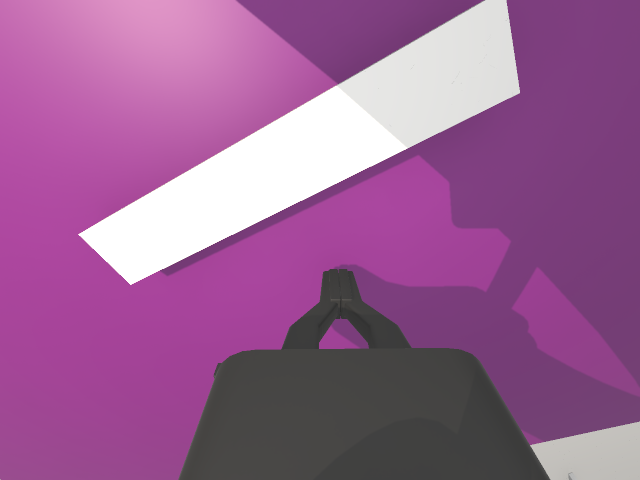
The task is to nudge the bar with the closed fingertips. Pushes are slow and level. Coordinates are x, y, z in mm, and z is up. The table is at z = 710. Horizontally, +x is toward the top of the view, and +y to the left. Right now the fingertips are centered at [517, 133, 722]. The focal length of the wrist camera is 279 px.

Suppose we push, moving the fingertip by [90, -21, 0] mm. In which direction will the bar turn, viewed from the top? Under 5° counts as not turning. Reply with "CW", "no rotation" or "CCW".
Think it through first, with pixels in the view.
The push goes from [337, 278] to [396, 99].
In the view, it goes mostly up.
The center of mass is at [276, 166].
The push's line passes right of the center of mass.
Pushing up, right of the center of mass, turns it counterclockwise.
Answer: CCW

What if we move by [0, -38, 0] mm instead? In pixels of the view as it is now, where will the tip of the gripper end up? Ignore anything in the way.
[405, 277]

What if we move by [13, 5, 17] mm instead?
[329, 277]

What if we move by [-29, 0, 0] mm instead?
[336, 316]

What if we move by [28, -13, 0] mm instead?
[363, 234]

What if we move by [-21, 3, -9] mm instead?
[331, 297]
